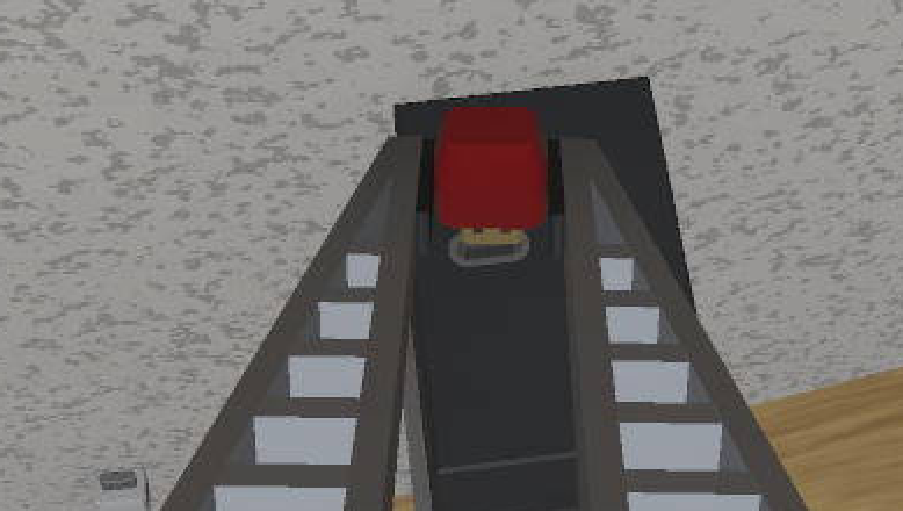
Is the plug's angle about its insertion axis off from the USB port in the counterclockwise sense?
No.
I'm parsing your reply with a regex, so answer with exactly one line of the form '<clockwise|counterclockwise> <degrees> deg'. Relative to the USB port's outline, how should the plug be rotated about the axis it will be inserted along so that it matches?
counterclockwise 8 deg
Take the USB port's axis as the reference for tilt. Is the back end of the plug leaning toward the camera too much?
No
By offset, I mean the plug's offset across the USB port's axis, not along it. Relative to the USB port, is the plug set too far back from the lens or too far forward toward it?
Too far back from the lens, 1 mm.
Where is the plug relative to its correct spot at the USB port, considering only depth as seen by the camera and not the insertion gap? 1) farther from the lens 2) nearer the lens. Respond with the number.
1
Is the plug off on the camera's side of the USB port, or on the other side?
the other side
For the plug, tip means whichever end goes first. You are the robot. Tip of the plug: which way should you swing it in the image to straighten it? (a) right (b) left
b
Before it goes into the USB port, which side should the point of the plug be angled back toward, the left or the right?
It should be angled back toward the left.
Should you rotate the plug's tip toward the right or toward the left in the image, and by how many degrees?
Toward the left, 2°
